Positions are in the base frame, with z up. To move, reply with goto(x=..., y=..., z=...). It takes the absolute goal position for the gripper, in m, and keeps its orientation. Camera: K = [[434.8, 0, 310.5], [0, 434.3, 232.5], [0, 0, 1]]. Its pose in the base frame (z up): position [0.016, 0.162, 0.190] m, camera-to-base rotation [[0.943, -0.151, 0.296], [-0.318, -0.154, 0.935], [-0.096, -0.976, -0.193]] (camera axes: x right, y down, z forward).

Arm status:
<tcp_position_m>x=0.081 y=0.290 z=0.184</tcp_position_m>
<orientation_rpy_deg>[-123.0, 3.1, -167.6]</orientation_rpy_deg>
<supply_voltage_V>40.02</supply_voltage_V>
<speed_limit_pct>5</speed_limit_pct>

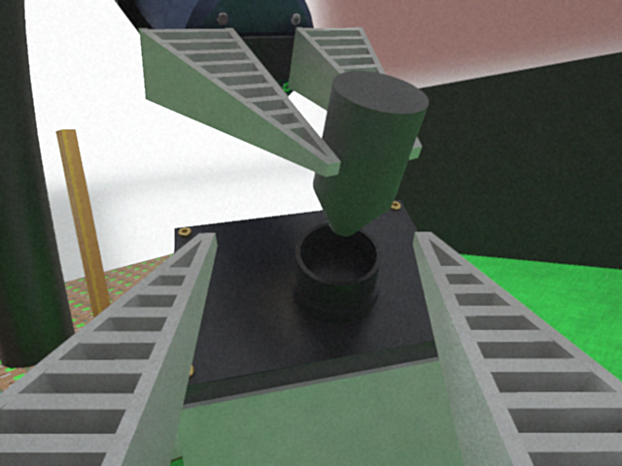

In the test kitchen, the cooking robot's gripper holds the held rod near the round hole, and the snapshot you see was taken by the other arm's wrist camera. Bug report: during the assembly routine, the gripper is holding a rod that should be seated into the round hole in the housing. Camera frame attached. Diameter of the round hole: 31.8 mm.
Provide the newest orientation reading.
[-123.0, 3.1, -167.6]
